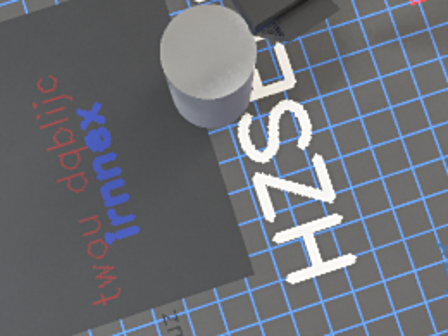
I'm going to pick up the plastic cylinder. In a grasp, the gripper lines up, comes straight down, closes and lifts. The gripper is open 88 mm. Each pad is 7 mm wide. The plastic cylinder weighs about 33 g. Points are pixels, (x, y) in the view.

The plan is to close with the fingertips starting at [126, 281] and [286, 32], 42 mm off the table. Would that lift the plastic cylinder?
No
